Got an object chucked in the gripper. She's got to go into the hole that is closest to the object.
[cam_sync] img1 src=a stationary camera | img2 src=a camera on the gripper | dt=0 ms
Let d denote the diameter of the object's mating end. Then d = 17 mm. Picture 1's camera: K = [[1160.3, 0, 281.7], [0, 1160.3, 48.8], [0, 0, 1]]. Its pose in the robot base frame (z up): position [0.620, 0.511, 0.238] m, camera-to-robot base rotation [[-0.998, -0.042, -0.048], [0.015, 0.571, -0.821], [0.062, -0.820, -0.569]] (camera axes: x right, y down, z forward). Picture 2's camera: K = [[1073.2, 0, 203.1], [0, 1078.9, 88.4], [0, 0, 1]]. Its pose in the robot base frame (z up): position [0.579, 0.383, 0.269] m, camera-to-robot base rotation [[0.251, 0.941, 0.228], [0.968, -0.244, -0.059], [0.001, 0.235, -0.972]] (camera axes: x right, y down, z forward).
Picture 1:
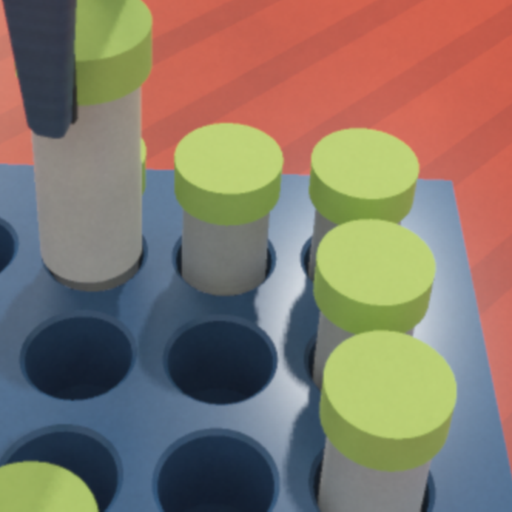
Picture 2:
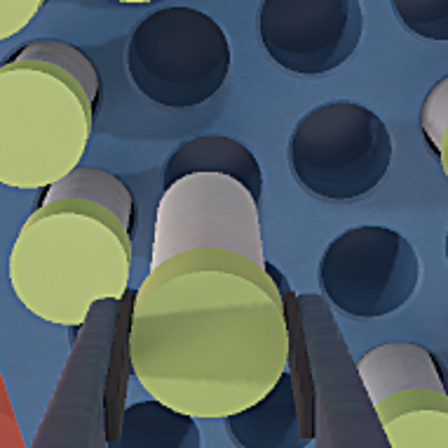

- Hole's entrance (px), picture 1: (78, 353)
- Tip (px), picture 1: (91, 249)
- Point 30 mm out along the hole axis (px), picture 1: (71, 233)
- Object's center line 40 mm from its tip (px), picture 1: (83, 57)
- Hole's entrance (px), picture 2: (212, 184)
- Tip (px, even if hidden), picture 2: (207, 217)
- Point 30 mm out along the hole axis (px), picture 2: (214, 242)
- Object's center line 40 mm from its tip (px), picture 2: (208, 322)
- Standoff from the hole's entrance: 26 mm
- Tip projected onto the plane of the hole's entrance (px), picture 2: (206, 170)
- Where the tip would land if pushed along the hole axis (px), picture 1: (96, 352)
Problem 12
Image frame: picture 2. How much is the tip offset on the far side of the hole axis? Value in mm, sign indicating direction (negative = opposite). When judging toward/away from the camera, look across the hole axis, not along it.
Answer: -3
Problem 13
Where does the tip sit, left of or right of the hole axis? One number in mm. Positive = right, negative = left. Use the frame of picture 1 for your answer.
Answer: 3
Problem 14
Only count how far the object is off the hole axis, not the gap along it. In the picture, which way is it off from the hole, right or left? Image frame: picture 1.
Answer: right
